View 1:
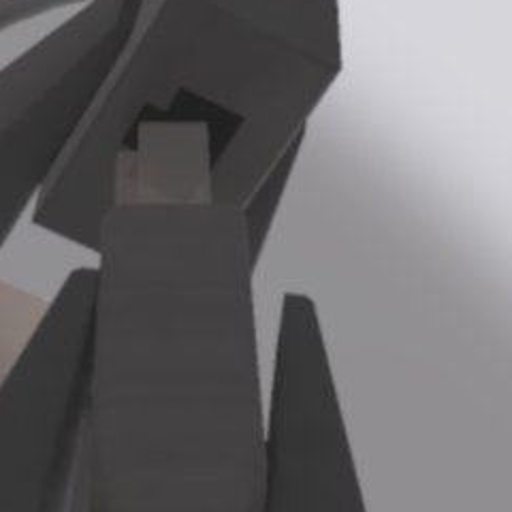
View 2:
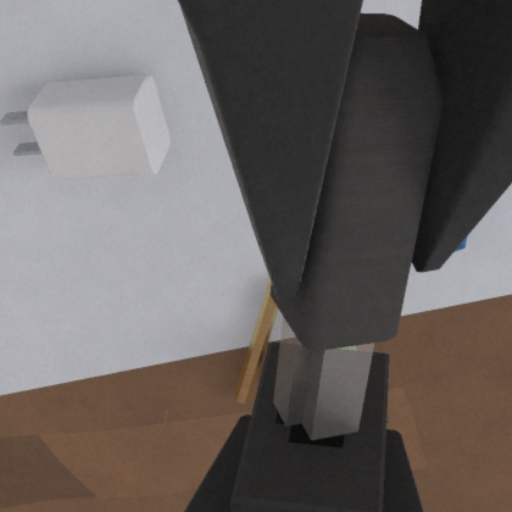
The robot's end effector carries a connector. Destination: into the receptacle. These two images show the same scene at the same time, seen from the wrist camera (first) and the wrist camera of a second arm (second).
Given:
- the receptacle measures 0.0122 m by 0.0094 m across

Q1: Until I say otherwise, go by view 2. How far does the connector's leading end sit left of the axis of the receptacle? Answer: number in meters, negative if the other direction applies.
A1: 0.0004
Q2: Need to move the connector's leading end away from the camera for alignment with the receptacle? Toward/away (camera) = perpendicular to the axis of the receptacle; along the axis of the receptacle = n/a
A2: Yes
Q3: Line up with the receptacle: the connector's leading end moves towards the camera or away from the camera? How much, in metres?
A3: Away, 0.0016 m
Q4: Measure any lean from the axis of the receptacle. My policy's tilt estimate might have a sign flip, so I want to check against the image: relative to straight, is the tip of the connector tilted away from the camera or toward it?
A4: The tip is tilted toward the camera.
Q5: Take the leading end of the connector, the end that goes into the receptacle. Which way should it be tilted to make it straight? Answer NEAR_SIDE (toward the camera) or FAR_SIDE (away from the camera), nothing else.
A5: FAR_SIDE
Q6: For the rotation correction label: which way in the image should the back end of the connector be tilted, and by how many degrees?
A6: Left, 4°
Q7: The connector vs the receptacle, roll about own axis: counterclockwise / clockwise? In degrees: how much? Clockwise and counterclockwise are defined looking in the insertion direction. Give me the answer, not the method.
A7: Counterclockwise, 28°
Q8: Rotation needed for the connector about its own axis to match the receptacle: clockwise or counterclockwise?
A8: Clockwise
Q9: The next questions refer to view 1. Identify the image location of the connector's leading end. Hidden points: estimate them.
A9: (172, 170)
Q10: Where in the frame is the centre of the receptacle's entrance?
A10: (184, 147)
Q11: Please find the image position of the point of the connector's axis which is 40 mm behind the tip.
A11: (176, 464)
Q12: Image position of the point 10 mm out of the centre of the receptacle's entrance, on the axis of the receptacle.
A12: (177, 205)
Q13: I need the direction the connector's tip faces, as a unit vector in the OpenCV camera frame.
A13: [-0.04, -0.50, 0.87]
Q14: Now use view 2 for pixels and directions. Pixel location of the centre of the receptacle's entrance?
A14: (320, 413)
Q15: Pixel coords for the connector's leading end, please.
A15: (317, 408)
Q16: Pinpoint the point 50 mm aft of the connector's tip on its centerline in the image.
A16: (373, 36)
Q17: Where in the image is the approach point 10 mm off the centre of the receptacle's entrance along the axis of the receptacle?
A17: (323, 356)
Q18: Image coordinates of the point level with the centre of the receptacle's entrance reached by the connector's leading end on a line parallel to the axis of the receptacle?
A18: (316, 421)
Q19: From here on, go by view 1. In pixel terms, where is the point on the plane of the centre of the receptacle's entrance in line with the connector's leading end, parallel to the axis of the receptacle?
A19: (174, 157)
